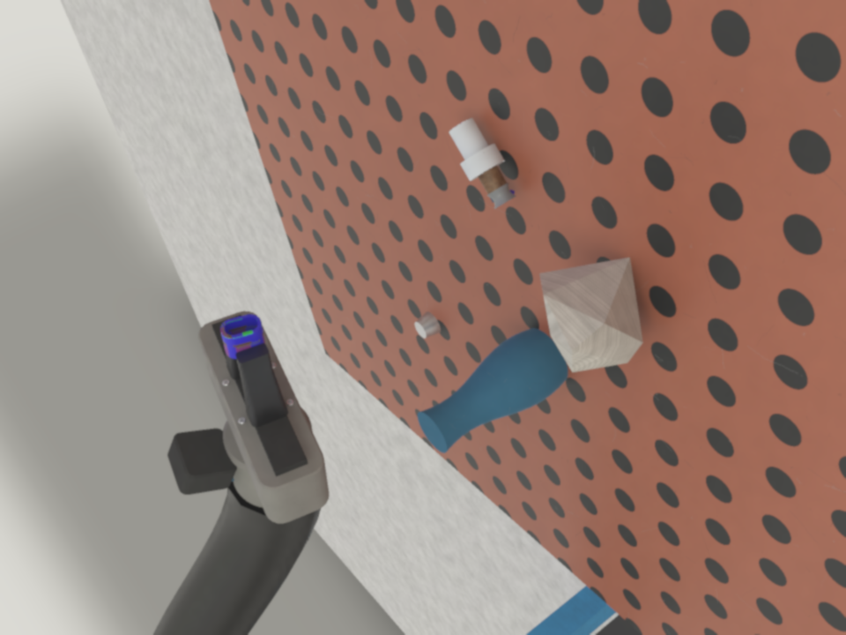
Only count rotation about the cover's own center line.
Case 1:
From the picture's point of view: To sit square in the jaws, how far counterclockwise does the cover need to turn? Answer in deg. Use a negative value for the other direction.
5
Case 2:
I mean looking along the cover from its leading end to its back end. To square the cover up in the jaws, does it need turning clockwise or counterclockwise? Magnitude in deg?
5° counterclockwise
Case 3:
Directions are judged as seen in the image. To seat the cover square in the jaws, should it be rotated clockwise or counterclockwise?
counterclockwise
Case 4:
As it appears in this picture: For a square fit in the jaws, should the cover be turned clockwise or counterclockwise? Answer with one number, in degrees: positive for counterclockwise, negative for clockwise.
5
